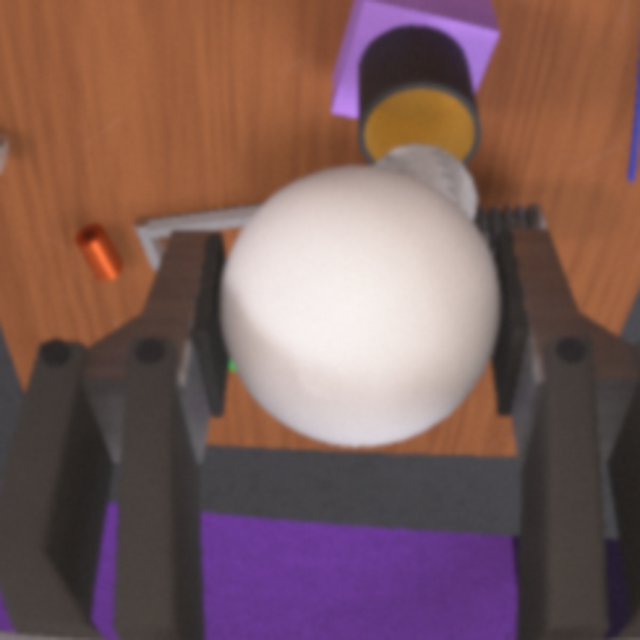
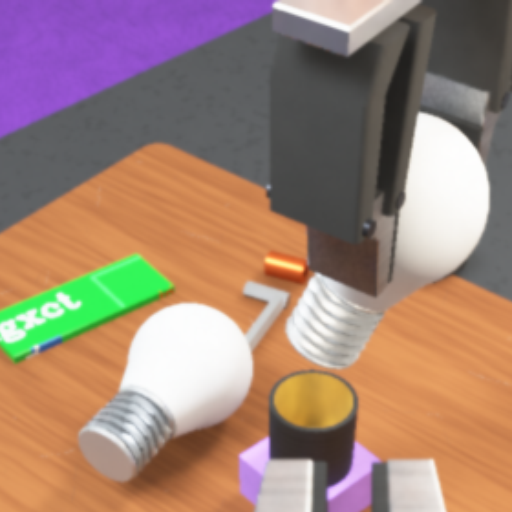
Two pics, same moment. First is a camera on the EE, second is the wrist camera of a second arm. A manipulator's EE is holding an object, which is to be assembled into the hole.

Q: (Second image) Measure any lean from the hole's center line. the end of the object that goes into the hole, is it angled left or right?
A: left
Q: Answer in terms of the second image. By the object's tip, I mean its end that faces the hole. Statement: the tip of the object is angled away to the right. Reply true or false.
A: false
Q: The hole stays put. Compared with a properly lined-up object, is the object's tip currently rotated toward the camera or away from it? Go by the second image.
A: The tip is rotated 4° toward the camera.
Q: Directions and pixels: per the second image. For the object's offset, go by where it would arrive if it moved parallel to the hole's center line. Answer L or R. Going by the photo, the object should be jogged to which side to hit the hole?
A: L
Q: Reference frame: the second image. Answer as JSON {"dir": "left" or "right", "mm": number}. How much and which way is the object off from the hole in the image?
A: {"dir": "right", "mm": 1.3}
